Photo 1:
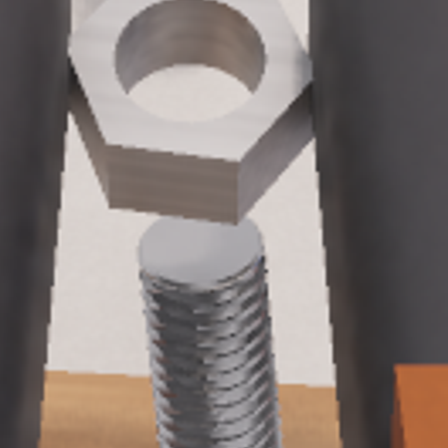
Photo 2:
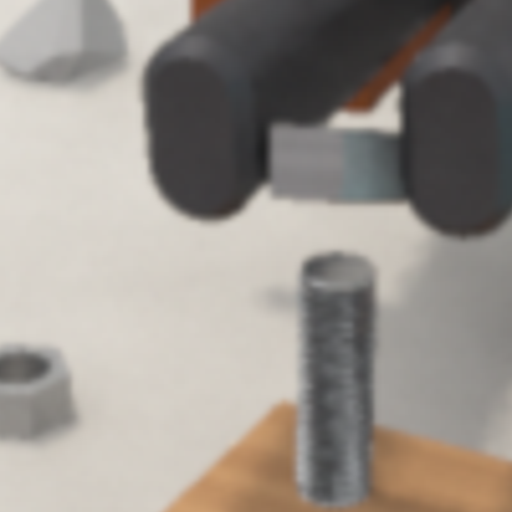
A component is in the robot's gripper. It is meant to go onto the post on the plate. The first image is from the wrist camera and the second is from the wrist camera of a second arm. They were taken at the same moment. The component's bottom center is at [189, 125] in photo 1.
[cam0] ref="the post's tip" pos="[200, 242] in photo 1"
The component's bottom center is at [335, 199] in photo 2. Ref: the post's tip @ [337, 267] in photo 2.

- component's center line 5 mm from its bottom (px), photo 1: [189, 75]
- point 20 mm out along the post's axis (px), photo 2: [342, 74]
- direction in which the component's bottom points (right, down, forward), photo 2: [-0.05, 0.98, 0.18]
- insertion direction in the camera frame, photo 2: [-0.06, 0.86, 0.51]
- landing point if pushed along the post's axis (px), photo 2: [334, 272]
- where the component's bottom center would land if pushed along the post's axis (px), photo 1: [200, 230]
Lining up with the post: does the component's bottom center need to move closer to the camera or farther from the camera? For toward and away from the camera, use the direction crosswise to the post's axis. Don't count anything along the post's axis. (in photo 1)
closer
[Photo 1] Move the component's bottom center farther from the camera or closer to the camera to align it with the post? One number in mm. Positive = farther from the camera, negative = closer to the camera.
-1.1
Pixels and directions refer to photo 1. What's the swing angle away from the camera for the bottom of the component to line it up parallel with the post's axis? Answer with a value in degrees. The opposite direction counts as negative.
-20
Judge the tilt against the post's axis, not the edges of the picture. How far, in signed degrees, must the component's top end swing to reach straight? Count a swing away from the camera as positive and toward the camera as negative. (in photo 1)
+20°
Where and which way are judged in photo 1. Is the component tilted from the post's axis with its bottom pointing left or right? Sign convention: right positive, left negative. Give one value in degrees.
-3
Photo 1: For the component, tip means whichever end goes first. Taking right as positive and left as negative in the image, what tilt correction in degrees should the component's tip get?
3°
